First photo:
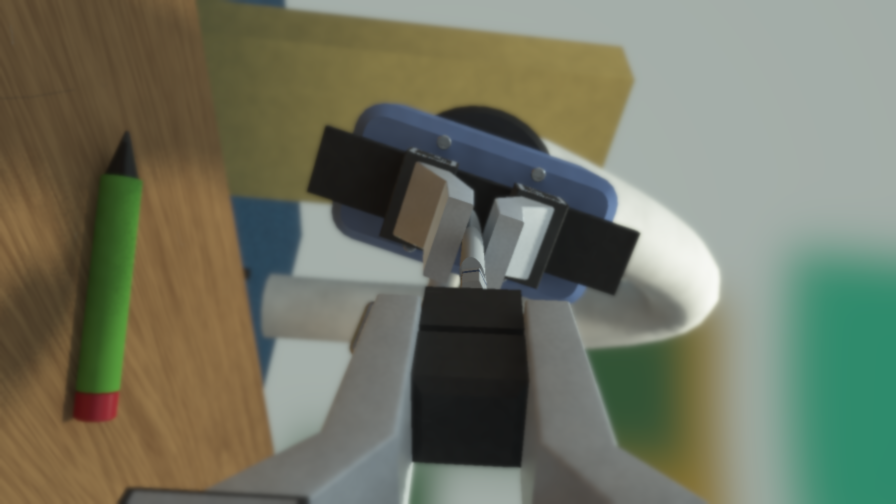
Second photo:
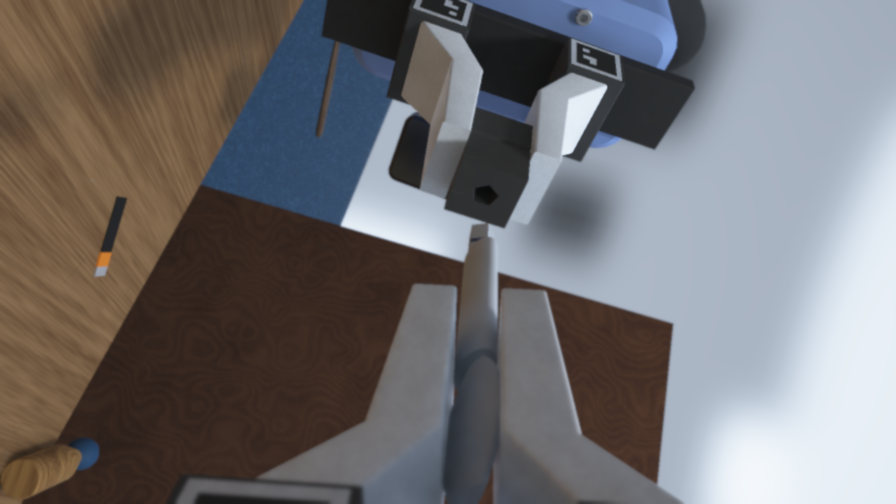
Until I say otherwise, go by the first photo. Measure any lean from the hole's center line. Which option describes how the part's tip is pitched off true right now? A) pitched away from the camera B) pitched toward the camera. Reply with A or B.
B

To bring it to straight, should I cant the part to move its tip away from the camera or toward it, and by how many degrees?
Tip away from the camera, 15°

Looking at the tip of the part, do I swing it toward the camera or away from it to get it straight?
Away

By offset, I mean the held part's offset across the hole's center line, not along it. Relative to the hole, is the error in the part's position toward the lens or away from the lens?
Away from the lens
